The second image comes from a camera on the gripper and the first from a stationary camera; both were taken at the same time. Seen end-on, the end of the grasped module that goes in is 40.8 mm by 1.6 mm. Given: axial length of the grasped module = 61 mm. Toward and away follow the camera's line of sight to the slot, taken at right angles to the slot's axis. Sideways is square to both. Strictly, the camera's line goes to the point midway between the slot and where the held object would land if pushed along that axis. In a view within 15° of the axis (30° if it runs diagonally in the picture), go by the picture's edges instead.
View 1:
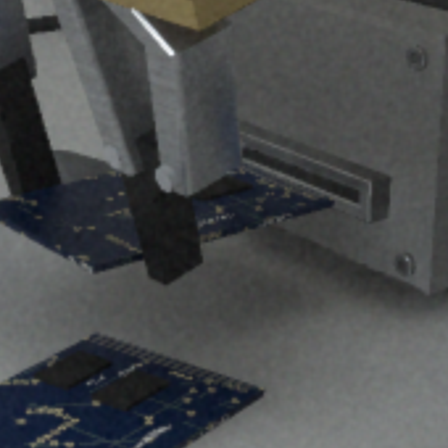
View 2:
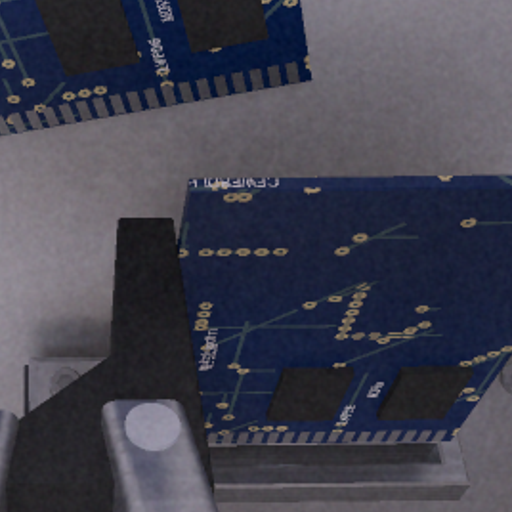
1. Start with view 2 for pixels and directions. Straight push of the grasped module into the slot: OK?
Yes. It's lined up and straight, so guide it straight in.
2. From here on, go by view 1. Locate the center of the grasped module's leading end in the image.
(270, 176)
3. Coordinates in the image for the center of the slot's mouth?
(291, 172)
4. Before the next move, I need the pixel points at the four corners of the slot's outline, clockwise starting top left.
(230, 142), (358, 192), (358, 205), (230, 153)
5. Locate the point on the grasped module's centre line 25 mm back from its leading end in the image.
(179, 199)
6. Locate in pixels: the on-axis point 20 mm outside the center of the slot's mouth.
(221, 190)
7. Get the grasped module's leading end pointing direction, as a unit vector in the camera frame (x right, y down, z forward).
[0.77, -0.19, 0.61]
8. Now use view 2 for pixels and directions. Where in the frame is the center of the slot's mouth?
(288, 453)
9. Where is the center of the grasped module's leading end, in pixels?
(296, 438)
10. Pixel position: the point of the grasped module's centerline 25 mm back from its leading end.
(333, 354)
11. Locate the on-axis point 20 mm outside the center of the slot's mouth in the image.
(314, 392)
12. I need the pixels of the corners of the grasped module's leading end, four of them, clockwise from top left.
(145, 434), (445, 430), (448, 442), (145, 445)
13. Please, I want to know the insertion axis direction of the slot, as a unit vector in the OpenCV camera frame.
[0.01, 0.60, 0.80]
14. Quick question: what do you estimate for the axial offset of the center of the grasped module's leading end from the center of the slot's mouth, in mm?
6 mm
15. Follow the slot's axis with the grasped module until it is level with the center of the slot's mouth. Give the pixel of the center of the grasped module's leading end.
(288, 455)
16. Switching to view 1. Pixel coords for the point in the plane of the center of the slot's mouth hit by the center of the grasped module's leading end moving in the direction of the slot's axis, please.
(291, 170)
